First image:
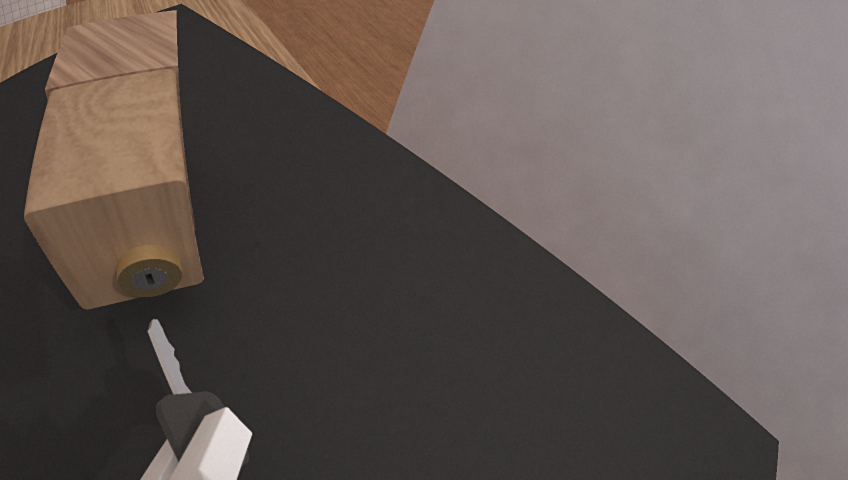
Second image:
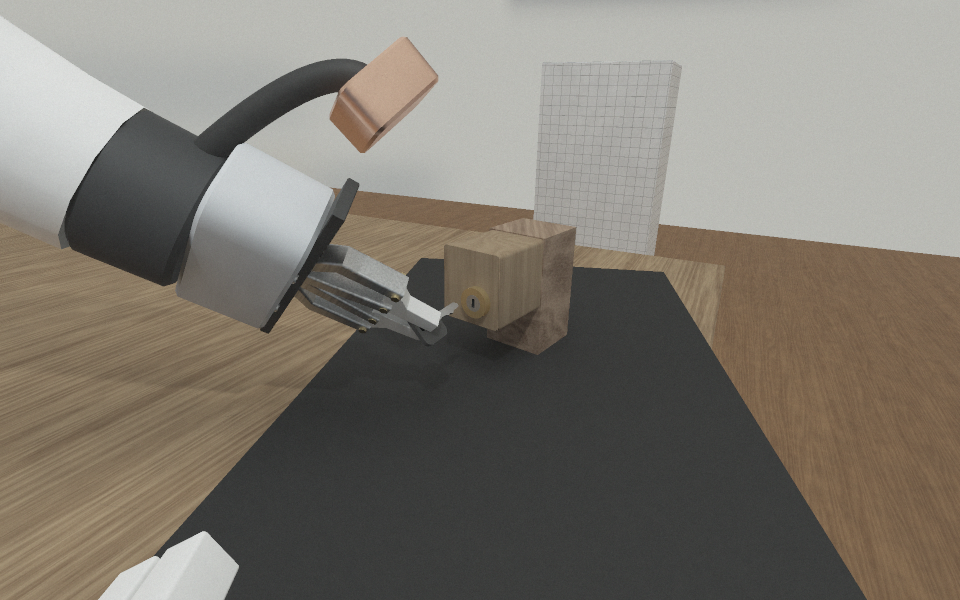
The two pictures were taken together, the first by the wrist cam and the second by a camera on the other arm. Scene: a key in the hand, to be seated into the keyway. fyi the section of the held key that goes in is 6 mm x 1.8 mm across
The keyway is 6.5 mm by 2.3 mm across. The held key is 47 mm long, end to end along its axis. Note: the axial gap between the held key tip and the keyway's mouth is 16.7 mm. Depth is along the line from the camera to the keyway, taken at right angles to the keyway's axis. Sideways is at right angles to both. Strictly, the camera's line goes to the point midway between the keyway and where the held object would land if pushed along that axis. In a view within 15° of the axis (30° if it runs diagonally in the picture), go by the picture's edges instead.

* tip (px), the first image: [153, 321]
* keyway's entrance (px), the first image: [150, 279]
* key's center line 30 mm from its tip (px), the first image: [193, 414]
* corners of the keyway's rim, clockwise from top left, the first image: [144, 274], [151, 273], [155, 283], [149, 285]
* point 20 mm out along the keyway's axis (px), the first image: [159, 336]
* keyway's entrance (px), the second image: [473, 303]
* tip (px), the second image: [457, 305]
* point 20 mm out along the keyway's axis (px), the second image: [454, 312]
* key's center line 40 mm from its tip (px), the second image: [423, 327]
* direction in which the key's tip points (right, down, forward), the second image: [0.46, -0.32, 0.83]
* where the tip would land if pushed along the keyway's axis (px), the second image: [472, 298]
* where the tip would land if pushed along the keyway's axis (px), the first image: [146, 273]
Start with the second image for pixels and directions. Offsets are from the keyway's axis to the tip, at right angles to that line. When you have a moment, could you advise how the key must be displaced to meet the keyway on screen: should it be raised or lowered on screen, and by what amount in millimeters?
Lowered, 3.4 mm
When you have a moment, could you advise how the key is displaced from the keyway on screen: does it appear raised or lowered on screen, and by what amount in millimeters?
Raised, 3.4 mm
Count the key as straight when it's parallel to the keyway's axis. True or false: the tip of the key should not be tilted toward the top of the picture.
True
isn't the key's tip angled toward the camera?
no
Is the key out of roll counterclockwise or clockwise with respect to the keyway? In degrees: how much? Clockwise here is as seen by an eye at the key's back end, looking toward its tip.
counterclockwise, 41 degrees
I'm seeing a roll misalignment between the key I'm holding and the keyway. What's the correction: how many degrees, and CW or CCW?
41° CW
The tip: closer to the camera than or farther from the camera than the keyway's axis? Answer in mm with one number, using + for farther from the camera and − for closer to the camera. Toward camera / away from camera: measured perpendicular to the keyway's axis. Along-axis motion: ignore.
-1.8
